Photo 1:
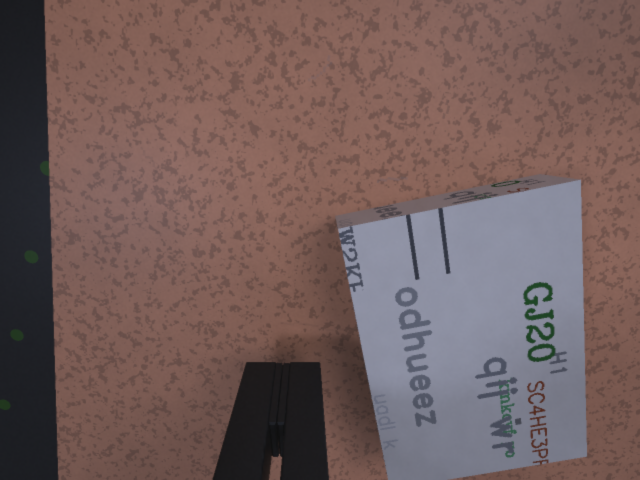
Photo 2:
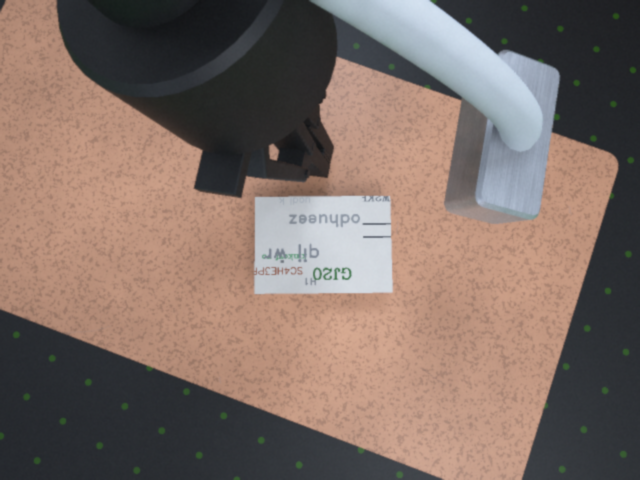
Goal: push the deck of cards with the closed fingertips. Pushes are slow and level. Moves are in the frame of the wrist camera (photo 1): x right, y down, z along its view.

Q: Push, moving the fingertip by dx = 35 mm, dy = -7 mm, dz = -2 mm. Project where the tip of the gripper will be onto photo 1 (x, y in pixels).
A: (403, 356)

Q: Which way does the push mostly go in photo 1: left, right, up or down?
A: right

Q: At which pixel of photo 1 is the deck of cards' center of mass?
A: (462, 337)

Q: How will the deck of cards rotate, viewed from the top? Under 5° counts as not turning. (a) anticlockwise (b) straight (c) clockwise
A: b

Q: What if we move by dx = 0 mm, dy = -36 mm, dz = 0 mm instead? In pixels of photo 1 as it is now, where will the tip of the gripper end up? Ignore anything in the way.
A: (284, 259)
